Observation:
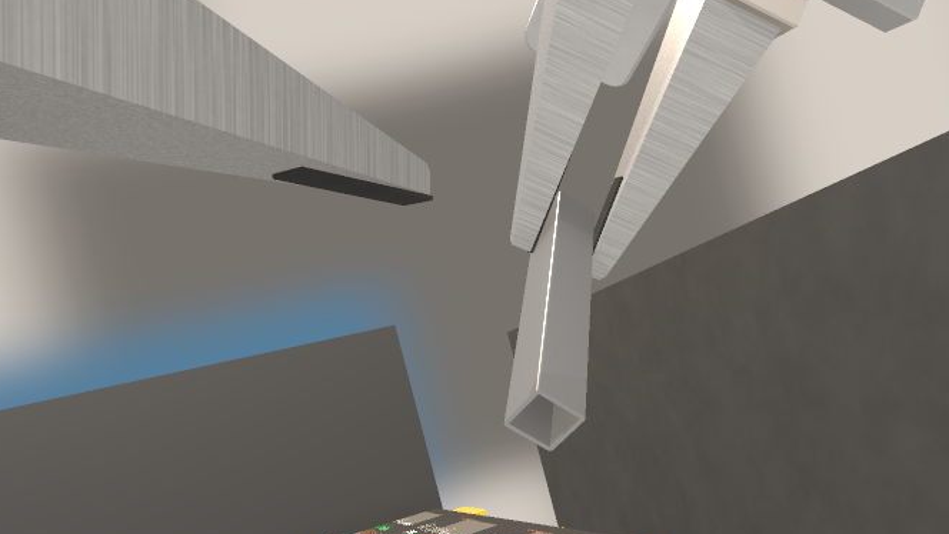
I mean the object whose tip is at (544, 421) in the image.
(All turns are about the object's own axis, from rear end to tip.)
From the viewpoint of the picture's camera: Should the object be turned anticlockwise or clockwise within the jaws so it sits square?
anticlockwise

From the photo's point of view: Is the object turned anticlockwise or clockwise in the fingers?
clockwise
